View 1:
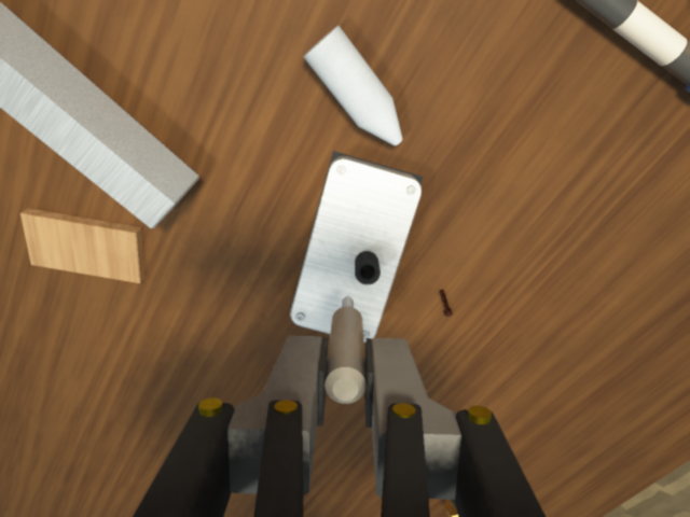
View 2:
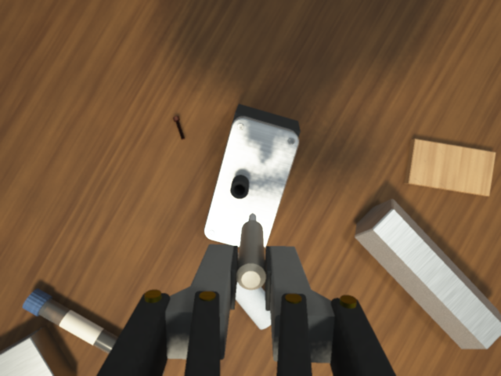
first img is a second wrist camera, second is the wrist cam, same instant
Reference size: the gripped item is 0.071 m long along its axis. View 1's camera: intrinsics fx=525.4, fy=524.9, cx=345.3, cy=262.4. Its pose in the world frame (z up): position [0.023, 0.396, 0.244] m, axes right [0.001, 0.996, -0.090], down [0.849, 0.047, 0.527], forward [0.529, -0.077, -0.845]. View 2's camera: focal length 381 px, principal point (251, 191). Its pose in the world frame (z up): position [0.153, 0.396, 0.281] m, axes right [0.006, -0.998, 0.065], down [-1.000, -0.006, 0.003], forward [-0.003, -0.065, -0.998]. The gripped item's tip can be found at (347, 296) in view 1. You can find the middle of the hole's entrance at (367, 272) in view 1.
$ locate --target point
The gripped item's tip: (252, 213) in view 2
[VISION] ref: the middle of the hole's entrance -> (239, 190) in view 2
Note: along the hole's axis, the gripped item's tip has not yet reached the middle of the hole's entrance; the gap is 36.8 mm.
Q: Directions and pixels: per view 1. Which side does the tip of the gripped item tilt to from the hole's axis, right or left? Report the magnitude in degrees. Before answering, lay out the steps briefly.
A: Tip at (347, 296)
50 mm back along its center line: (346, 353)
If it were straight, that would be at (346, 353)
The difference has a component of 0.0 px left
At about 3.41 px/mm, that's 0.0 / 3.41 = 0.0 mm
Its tail end leans asin(0.0 / 50) = 0° that way
Answer: 0°
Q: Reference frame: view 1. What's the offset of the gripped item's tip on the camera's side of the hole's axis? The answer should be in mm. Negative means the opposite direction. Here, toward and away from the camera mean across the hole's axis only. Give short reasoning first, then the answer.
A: View 1: tip at (347, 296), hole at (367, 272)
View 2: tip at (252, 213), hole at (239, 190)
Let g be the gap along the axis, d the offset away from view 1's camera, and s the offset to the right in view 1
s ≈ -8.5 mm
In view 1 it looks 8.3 mm out along the axis: 0.3 g + 0.95 d + 0.06 s = 8.3
In view 2 it looks 10.7 mm out along the axis: 0.28 g - 0.94 d + 0.19 s = 10.7
Solving: g = 36.5 mm, d = -2.2 mm
Answer: 2.2
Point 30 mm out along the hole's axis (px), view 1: (369, 295)
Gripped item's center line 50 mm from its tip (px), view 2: (251, 254)
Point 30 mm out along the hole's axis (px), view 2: (237, 205)
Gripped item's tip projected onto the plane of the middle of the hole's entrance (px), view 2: (253, 193)
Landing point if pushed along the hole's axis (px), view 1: (348, 268)
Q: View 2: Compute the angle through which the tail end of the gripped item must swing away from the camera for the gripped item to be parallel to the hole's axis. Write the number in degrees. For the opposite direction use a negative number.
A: 0
